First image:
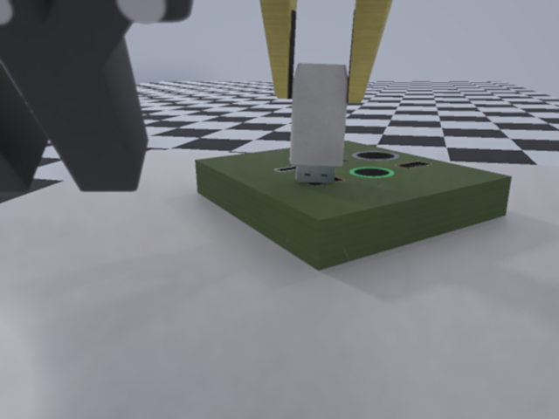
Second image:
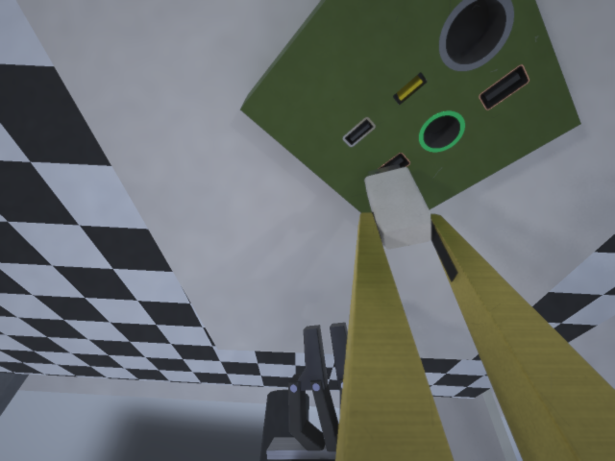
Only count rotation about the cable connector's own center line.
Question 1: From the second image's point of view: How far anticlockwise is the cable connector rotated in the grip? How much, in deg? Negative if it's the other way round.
18.3

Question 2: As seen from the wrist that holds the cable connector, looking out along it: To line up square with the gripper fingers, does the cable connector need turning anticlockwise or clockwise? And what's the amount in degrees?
18.3 deg clockwise
